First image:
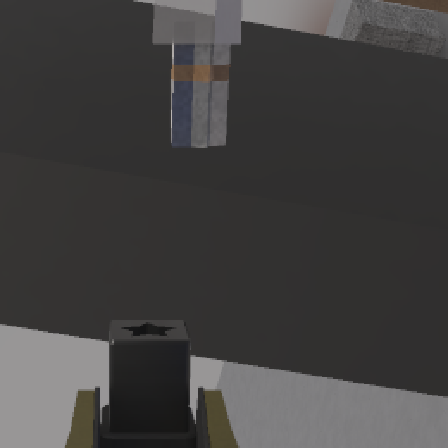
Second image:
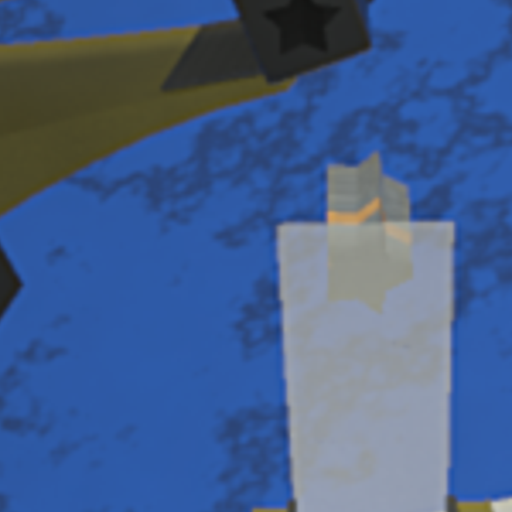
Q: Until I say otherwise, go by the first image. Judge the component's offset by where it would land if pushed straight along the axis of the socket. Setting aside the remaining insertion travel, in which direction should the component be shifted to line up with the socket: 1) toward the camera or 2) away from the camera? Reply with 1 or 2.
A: 1
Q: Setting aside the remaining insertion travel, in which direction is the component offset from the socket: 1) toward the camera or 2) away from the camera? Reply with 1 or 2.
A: 2
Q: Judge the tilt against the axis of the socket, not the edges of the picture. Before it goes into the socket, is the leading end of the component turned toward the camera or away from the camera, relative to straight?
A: away
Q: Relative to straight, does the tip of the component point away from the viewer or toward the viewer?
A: away
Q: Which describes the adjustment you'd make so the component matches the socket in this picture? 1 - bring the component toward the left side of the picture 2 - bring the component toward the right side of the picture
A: 1
